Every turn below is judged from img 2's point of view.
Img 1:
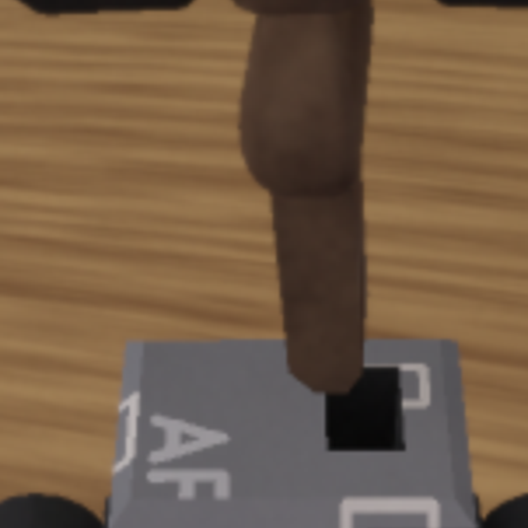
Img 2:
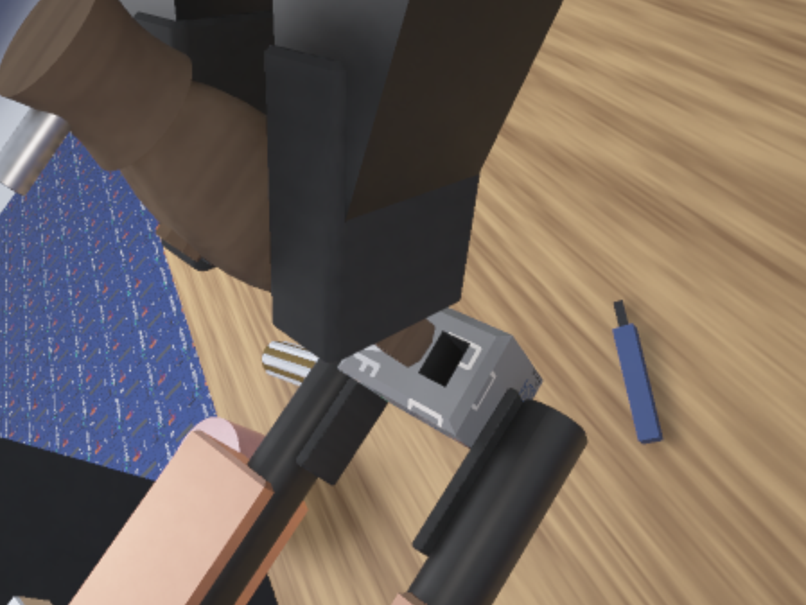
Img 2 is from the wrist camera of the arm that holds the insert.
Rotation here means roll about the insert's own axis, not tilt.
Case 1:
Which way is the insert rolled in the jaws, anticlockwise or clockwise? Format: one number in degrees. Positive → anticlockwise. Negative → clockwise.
0
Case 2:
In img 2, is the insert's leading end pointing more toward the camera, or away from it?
Away
